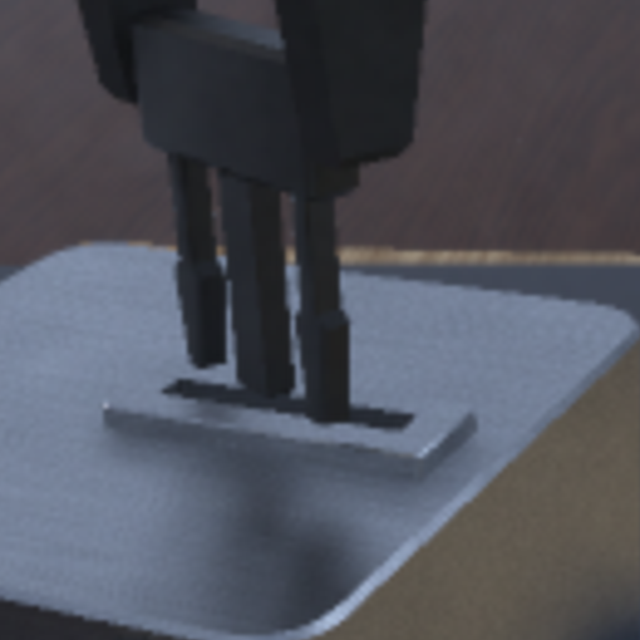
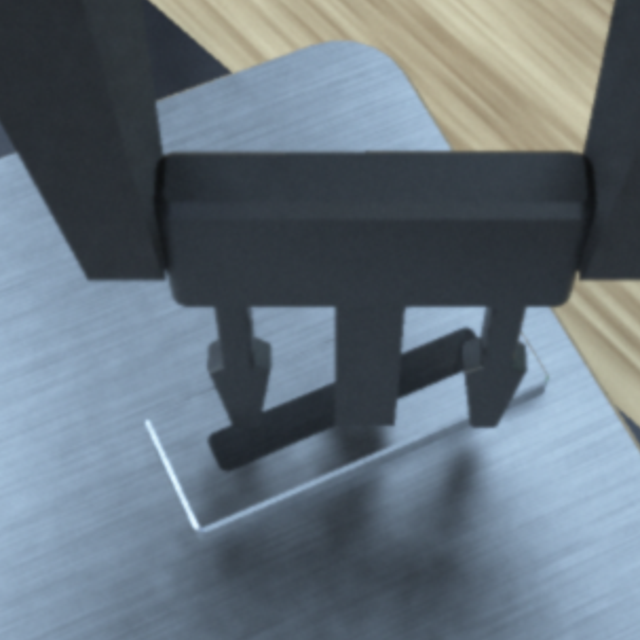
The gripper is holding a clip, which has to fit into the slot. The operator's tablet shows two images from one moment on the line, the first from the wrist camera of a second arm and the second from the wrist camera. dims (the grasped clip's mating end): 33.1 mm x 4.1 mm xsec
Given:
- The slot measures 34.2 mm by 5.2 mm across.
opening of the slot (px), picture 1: (285, 404)
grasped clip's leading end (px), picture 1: (267, 389)
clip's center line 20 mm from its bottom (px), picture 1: (252, 226)
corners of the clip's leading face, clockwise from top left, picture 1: (188, 363), (215, 355), (352, 418), (323, 427)
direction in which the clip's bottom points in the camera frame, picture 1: [0.05, 0.88, 0.48]
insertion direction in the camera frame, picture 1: [0.06, 0.86, 0.51]
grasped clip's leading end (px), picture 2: (364, 411)
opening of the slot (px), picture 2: (349, 397)
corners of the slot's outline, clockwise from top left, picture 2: (204, 436), (470, 324), (491, 359), (222, 474)
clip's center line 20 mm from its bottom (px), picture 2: (368, 318)
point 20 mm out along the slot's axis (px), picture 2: (357, 309)
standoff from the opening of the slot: 3.4 mm
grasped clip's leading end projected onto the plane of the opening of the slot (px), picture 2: (363, 424)
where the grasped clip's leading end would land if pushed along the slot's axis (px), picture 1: (269, 415)
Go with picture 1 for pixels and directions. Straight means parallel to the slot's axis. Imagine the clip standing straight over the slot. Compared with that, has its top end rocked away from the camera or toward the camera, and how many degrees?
Away from the camera, 2 degrees.
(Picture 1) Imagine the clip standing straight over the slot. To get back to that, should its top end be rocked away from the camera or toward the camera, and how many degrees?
Toward the camera, 2 degrees.
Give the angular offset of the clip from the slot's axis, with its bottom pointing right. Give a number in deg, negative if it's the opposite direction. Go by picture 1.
0
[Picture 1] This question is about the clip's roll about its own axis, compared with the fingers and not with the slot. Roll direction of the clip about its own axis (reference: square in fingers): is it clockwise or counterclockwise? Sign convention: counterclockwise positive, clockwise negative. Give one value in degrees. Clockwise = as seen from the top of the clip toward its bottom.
0
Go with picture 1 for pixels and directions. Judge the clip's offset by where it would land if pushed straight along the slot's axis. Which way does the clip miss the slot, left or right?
left
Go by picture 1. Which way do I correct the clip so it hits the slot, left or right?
right
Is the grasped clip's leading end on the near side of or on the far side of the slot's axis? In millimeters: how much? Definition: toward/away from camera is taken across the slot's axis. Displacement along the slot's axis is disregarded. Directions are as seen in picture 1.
3.1 mm to the near side
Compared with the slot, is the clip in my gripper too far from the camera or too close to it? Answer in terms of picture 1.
It's too close to the camera.
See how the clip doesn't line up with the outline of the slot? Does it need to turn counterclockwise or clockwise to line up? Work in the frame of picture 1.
counterclockwise
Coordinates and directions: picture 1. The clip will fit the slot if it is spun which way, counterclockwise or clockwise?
counterclockwise
